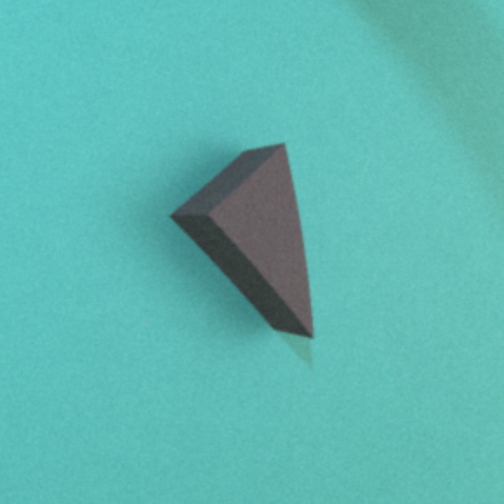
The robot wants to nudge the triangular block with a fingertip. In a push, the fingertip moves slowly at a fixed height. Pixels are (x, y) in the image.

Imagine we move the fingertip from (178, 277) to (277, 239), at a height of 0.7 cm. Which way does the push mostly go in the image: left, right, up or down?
right

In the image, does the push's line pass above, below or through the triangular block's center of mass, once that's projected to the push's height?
Below it

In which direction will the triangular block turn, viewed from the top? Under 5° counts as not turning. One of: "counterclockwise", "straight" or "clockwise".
counterclockwise
